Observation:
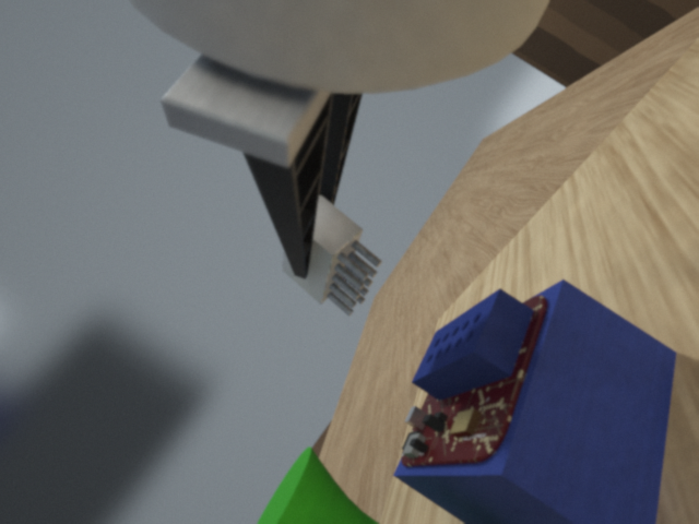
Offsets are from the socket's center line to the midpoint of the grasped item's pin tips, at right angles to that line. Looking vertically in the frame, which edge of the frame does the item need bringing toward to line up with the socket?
The top edge
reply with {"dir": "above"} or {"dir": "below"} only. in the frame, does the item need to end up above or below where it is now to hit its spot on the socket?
{"dir": "above"}
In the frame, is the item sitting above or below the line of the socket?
Below
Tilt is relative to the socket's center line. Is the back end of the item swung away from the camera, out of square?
Yes
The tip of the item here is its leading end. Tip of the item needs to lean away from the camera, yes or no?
Yes
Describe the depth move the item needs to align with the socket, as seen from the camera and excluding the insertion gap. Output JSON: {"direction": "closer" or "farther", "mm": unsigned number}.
{"direction": "closer", "mm": 5}
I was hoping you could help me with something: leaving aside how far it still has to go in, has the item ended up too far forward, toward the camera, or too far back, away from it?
back
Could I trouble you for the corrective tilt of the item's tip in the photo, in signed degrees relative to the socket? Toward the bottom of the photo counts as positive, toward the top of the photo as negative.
-7°
